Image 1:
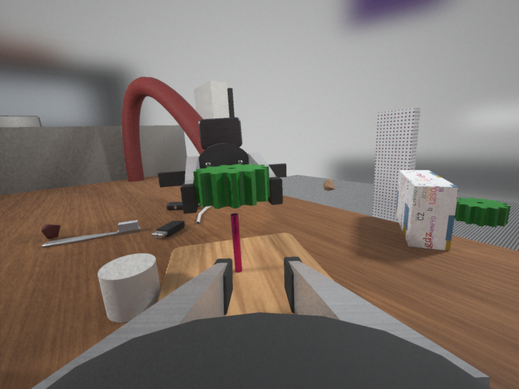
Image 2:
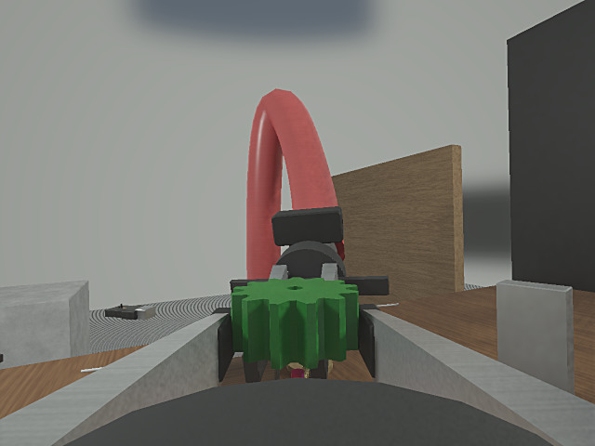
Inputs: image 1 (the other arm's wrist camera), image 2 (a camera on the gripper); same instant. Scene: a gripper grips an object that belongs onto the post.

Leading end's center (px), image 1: (233, 198)
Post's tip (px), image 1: (234, 214)
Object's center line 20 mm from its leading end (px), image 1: (231, 169)
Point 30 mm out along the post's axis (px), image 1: (231, 171)
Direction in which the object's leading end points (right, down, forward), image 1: [0.05, 0.97, 0.23]
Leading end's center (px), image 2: (296, 340)
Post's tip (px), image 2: (297, 371)
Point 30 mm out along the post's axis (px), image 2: (296, 294)
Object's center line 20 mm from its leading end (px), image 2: (294, 289)
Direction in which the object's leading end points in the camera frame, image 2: [0.02, 1.00, 0.00]
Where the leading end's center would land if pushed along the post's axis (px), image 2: (296, 370)
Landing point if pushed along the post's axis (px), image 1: (235, 214)
